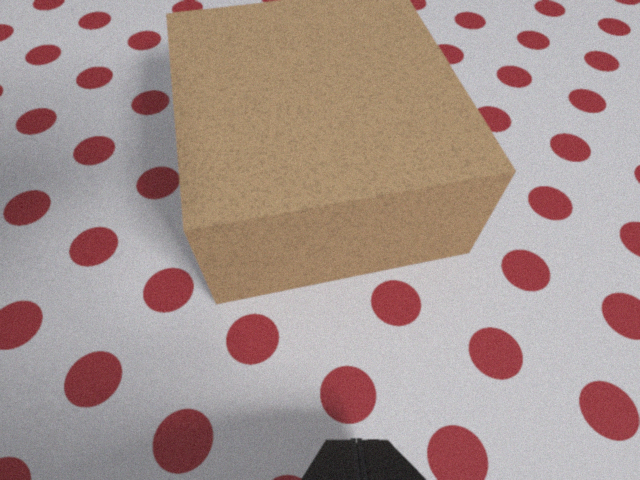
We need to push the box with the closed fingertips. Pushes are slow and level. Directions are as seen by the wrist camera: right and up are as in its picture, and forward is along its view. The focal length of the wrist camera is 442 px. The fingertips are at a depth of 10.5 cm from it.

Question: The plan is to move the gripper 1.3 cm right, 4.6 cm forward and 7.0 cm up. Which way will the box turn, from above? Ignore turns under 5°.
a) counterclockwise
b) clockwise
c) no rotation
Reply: a
